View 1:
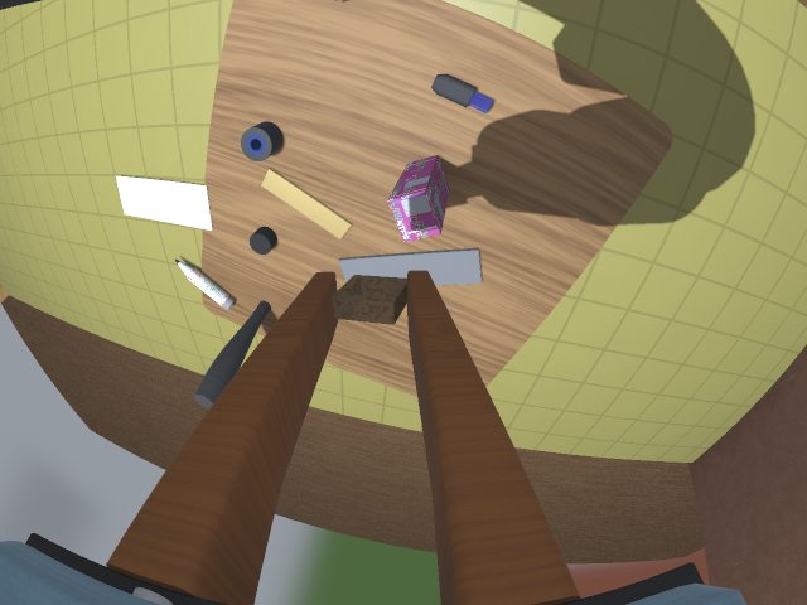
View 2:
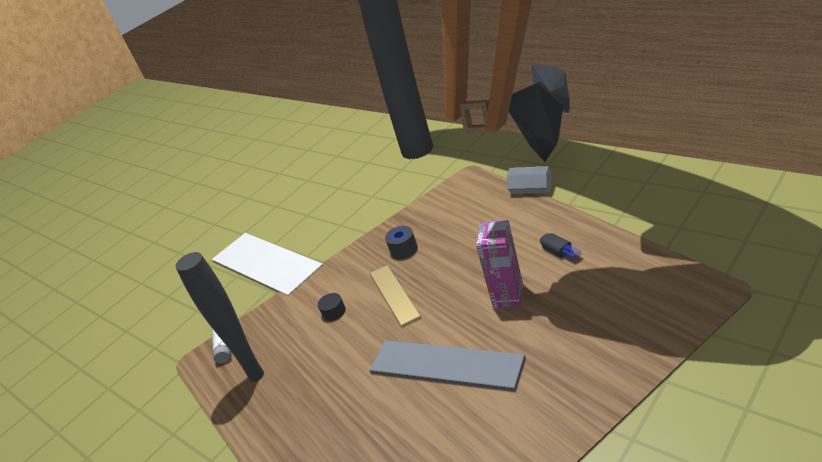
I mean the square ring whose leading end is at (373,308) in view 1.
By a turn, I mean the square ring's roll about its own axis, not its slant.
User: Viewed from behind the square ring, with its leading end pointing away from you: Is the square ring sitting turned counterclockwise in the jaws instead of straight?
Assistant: no
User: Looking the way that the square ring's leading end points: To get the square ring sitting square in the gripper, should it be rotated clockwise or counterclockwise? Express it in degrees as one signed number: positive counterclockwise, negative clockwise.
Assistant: 16
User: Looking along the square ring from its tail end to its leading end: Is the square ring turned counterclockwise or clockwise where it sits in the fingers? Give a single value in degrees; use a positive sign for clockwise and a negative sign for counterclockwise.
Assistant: 16
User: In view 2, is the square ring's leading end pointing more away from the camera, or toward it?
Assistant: toward
